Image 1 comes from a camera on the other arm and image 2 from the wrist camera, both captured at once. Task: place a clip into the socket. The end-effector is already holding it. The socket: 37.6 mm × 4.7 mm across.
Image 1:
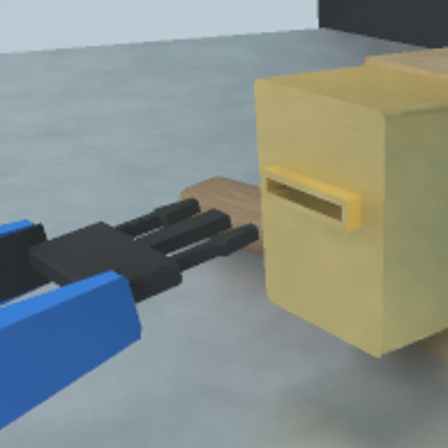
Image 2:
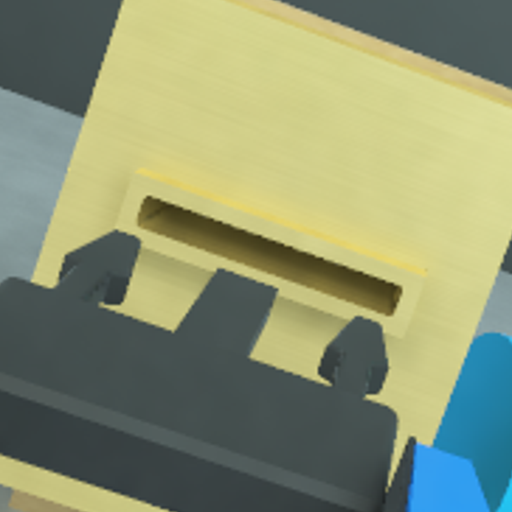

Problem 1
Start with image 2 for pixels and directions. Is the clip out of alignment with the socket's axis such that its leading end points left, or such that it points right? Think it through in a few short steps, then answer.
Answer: Leading end at (244, 292)
30 mm back along its center line: (190, 383)
If it were straight, that would be at (202, 346)
The difference has a component of 13.7 px left
At about 10.43 px/mm, that's 13.7 / 10.43 = 1.3 mm
Its tail end leans asin(1.3 / 30) = 2° that way, so its leading end points right
Answer: right
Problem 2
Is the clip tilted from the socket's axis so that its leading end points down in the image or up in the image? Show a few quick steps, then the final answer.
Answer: Leading end at (244, 292)
30 mm back along its center line: (190, 383)
If it were straight, that would be at (202, 346)
The difference has a component of 37.7 px down in the image
At about 10.04 px/mm, that's 37.7 / 10.04 = 3.8 mm
Its tail end leans asin(3.8 / 30) = 7° that way, so its leading end points up in the image
Answer: up
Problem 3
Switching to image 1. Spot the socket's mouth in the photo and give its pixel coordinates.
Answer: (302, 198)
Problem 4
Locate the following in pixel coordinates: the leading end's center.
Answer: (224, 217)
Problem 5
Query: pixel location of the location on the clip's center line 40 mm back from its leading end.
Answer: (97, 268)
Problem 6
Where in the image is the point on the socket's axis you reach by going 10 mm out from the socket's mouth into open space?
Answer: (276, 205)
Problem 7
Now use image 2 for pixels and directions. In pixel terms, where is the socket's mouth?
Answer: (270, 256)
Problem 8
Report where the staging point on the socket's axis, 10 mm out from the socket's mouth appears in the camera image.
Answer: (261, 267)
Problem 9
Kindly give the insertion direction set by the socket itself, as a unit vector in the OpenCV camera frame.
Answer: [-0.04, -0.17, 0.98]
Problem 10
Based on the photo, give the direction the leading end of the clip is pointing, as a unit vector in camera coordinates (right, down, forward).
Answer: [0.00, -0.29, 0.96]
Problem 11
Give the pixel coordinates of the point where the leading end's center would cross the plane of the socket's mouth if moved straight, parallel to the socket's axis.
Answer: (272, 256)
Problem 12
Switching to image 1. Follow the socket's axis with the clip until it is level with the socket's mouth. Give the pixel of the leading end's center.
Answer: (303, 198)
